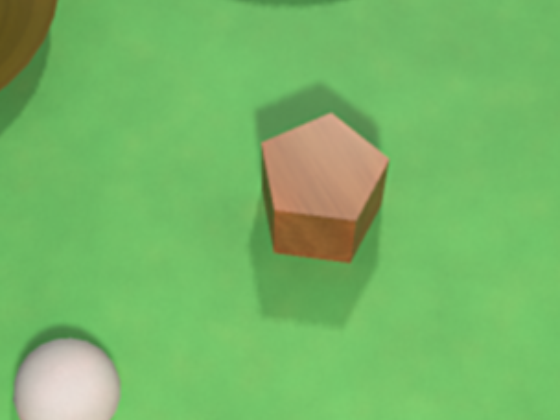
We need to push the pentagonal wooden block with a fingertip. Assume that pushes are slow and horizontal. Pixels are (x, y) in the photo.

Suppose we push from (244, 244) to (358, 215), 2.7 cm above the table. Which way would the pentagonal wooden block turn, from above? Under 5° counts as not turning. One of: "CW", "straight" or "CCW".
CCW
